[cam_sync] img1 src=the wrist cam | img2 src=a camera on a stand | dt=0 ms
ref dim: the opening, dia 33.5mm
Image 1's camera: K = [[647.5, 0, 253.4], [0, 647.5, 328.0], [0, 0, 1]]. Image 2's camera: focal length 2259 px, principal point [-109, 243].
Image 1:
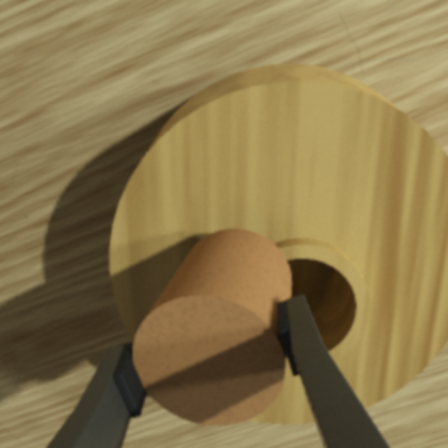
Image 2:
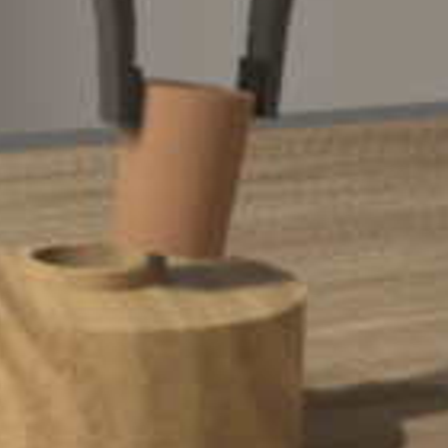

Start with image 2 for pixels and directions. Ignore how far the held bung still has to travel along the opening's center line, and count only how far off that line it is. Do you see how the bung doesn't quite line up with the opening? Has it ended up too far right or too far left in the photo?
It's ended up too far right.
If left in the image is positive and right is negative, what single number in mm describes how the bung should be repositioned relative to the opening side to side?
+20 mm
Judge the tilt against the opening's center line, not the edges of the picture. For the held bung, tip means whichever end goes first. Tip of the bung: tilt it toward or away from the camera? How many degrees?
Away, 4°
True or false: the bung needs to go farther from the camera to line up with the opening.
True
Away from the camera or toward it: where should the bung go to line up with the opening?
Away from it
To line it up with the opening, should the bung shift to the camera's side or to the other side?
the other side
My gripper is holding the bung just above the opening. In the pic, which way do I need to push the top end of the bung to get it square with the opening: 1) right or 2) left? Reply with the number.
2
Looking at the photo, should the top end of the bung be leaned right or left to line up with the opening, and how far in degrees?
Left, 7°
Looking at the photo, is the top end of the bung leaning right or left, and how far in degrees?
Right, 7°
